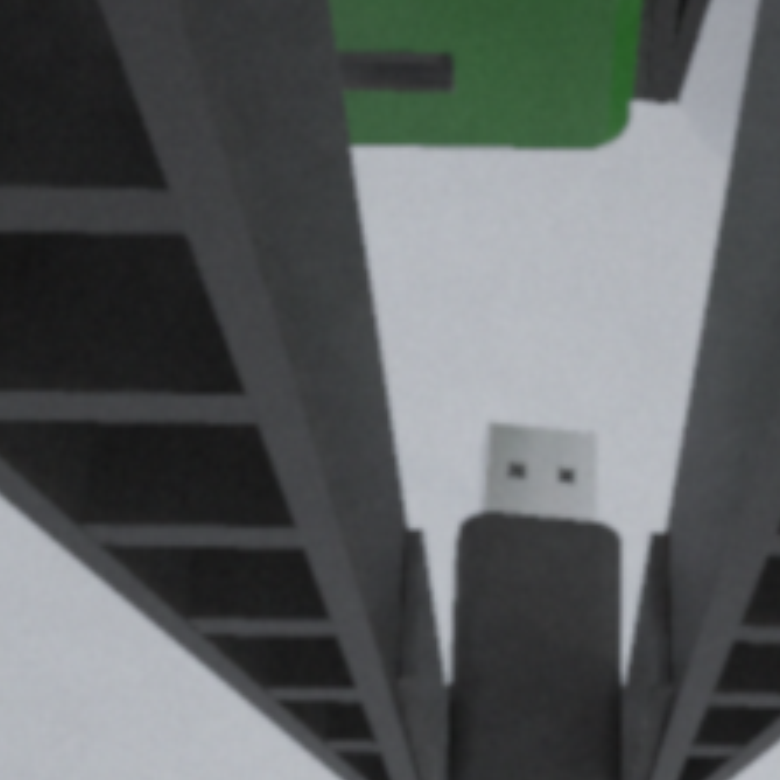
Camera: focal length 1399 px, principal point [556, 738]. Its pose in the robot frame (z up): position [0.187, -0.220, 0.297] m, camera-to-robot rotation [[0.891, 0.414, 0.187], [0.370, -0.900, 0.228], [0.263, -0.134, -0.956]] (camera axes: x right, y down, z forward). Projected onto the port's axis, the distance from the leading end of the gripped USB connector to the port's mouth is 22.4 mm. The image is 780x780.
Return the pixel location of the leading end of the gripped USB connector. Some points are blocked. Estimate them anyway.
[539, 437]

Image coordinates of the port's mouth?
[388, 71]

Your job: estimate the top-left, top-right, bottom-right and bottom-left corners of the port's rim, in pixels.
[317, 49], [453, 52], [456, 93], [325, 90]

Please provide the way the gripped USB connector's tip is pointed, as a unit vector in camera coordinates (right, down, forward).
[0.01, -0.94, 0.33]

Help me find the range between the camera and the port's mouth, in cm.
14.6 cm

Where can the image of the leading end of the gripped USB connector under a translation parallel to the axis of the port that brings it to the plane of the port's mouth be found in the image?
[541, 261]

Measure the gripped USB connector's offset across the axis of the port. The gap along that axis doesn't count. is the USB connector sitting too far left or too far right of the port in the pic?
too far right

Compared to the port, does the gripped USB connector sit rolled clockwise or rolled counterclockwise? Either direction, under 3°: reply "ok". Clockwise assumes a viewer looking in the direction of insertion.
Clockwise

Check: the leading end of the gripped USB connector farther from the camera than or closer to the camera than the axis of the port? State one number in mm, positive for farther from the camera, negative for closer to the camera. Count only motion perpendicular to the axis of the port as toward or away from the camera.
26.5

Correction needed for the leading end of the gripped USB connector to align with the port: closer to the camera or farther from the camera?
Closer

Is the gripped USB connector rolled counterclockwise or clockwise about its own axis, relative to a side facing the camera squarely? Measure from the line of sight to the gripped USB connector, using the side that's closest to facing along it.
Clockwise

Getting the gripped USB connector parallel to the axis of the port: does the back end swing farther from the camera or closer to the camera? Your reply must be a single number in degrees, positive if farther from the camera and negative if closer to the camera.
1

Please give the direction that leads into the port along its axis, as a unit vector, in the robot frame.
[-0.33, 0.93, -0.18]

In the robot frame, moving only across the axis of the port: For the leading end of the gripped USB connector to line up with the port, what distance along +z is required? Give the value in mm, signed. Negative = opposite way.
22.5

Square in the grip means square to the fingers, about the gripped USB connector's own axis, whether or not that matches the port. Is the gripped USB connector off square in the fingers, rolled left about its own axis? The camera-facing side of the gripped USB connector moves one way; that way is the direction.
No

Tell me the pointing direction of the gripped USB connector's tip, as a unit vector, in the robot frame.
[-0.32, 0.93, -0.19]
